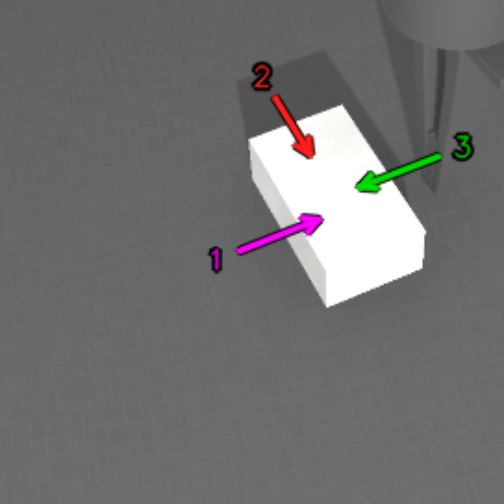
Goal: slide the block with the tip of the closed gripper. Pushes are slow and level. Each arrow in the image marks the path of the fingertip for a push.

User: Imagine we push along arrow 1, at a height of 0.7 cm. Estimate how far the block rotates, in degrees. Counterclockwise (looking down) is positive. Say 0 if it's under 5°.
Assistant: 0
